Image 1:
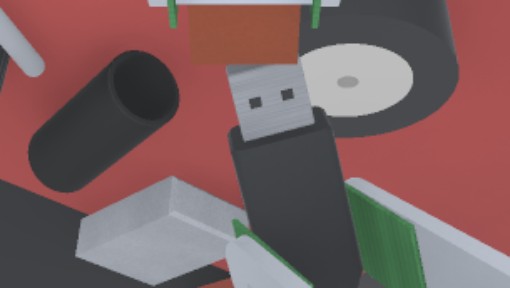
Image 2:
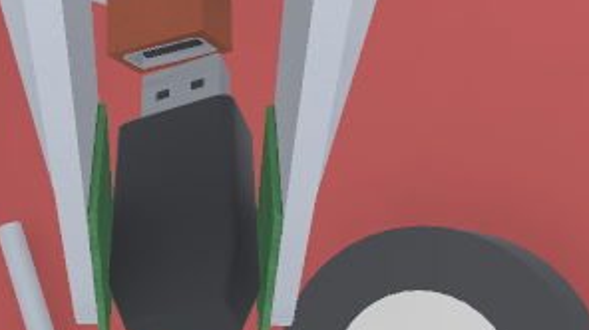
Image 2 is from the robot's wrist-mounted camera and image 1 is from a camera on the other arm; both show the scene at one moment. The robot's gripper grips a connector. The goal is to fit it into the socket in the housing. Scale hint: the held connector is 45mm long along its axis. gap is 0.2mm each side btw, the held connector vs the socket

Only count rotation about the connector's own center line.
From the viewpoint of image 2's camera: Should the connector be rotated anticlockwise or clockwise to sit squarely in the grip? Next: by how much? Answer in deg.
clockwise, 22.9°
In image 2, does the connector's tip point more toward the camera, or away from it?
away
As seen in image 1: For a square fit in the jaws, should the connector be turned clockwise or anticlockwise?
anticlockwise
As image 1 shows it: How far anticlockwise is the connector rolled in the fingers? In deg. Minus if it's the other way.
-22.9
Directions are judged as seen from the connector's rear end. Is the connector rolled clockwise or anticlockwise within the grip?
anticlockwise
